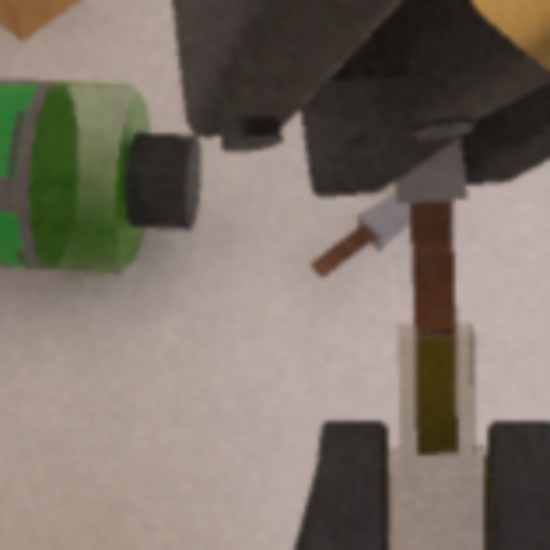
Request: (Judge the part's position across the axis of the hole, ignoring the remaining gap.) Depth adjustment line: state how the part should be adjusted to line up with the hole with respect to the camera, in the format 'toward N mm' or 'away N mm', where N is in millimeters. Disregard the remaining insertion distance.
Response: away 7.1 mm
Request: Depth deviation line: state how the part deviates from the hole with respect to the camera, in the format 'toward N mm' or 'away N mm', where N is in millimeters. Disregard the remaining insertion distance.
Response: toward 7.1 mm
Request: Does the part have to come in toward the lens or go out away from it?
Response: out
